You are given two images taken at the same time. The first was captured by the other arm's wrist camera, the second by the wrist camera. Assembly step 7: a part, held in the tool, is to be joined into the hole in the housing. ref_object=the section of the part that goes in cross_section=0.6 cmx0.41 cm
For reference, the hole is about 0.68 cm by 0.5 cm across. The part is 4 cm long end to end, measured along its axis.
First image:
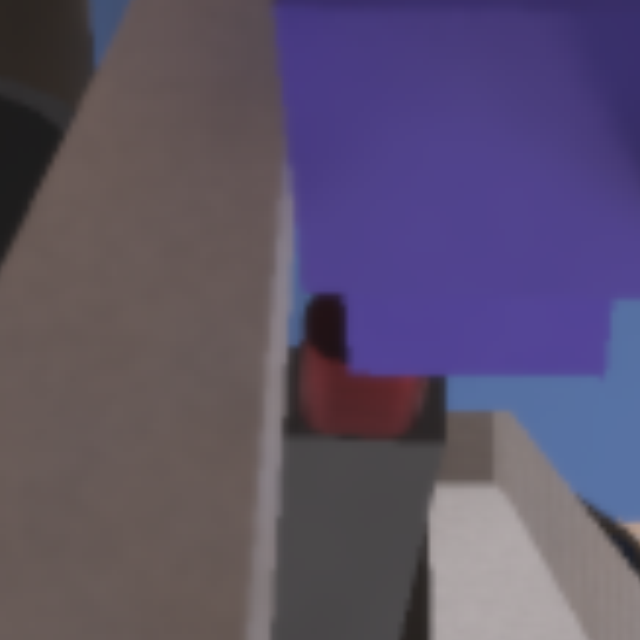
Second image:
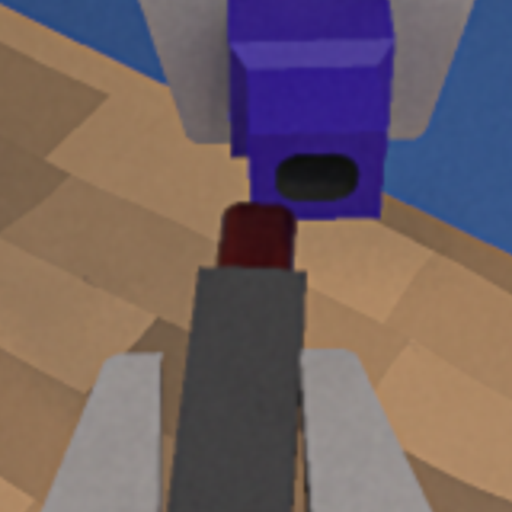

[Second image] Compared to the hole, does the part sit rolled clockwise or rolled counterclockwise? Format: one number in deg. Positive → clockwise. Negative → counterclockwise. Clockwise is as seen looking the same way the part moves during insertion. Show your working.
Across its tip, its midline runs from (221, 220) to (297, 222)
Matched to the hole, that would run from (221, 220) to (297, 222)
So it's rolled about 0°
Answer: 0
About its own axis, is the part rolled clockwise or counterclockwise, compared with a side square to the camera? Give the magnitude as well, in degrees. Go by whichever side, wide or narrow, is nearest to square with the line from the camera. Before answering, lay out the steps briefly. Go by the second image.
Across its tip, its midline runs from (221, 220) to (297, 222)
Square to the camera, that would run from (221, 217) to (297, 225)
So it's rolled about 4° counterclockwise
Answer: counterclockwise, 4 degrees
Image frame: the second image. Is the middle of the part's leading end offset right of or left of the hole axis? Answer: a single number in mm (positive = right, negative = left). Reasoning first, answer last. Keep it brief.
Tip at (259, 221), hole at (316, 177)
Gap along the axis ≈ 4.9 mm
Pushed straight in, it lands at (257, 182)
Its miss has a component of 59.3 px left
Scale that way ≈ 12.42 px/mm
Offset = 59.3 / 12.42 = 4.8 mm
Answer: -4.8
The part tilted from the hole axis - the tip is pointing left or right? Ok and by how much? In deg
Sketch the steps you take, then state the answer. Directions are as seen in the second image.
Tip at (259, 221)
20 mm back along its center line: (241, 410)
If it were straight, that would be at (267, 406)
The difference has a component of 26.7 px left
At about 14.25 px/mm, that's 26.7 / 14.25 = 1.9 mm
Its back end leans asin(1.9 / 20) = 5° that way, so its tip points right
Answer: right, 5 degrees
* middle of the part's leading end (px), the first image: (371, 323)
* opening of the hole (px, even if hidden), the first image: (479, 280)
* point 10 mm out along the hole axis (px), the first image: (477, 379)
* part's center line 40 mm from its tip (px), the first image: (322, 624)
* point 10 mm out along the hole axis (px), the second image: (323, 260)
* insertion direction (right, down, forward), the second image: [-0.01, -0.73, 0.69]
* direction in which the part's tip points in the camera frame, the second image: [0.08, -0.74, 0.67]
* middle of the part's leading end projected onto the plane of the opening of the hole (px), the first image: (368, 273)
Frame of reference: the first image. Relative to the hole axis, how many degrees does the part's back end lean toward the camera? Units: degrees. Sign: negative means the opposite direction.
-1
